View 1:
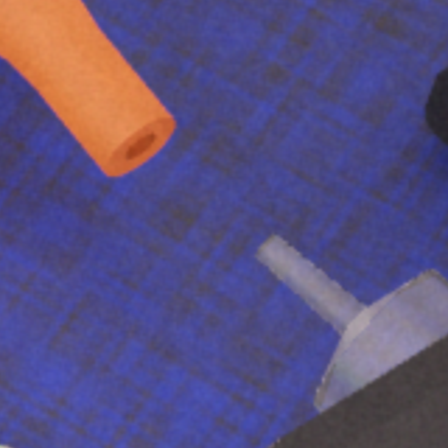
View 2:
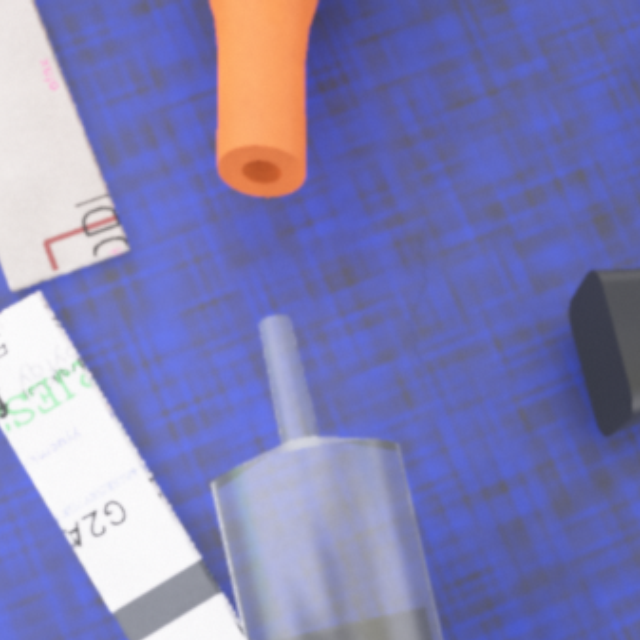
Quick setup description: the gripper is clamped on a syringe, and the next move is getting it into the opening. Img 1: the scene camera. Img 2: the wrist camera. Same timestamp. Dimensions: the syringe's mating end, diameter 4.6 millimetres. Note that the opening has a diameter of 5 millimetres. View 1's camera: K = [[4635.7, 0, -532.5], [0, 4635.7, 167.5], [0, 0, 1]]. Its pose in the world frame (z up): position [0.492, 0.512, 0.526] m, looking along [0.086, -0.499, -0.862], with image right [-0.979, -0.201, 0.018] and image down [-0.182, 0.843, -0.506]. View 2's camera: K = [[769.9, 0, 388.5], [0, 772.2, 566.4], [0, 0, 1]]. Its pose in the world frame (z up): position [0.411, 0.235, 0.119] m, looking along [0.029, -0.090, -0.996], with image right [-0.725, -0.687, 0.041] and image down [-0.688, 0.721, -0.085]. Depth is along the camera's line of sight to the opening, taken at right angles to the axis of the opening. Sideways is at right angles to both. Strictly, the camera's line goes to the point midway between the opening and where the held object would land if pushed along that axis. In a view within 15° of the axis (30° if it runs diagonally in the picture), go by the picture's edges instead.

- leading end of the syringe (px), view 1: [265, 245]
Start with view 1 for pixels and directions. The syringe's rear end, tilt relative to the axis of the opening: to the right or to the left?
right
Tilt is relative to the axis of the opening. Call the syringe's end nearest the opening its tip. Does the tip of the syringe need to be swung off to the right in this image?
Yes.
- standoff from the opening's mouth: 22 mm
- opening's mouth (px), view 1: [139, 147]
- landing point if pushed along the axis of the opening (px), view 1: [159, 117]
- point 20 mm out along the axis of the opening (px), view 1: [236, 264]
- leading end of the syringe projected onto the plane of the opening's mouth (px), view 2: [274, 145]
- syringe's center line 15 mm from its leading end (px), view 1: [358, 324]
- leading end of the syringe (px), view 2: [274, 321]
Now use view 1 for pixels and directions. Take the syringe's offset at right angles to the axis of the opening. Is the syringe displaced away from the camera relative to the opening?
No
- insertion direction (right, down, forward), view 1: [-0.54, -0.73, 0.42]
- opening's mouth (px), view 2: [262, 172]
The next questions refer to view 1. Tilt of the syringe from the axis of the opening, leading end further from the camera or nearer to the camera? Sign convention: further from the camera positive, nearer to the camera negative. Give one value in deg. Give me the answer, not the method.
-7
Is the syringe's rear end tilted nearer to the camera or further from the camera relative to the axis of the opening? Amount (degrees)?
further, 7 degrees
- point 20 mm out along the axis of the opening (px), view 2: [261, 326]
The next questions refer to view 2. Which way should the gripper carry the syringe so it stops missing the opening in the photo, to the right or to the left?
It should carry it to the left.
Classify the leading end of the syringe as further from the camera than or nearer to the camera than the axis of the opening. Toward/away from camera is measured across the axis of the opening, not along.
nearer
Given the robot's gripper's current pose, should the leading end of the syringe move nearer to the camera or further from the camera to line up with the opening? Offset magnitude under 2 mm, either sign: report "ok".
further
